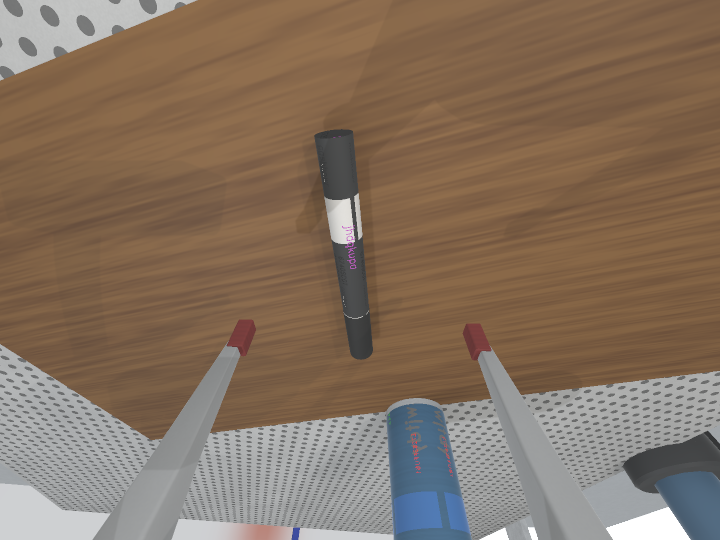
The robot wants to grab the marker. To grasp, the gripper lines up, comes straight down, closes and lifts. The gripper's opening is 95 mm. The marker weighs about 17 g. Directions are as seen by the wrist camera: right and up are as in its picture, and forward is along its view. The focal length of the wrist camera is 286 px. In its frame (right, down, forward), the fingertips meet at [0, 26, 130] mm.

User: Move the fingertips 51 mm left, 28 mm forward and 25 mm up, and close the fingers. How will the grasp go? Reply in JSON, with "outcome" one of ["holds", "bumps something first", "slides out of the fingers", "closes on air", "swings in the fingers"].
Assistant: {"outcome": "bumps something first"}

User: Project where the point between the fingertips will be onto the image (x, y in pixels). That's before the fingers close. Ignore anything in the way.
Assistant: [267, 271]

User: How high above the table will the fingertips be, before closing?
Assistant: 9 mm
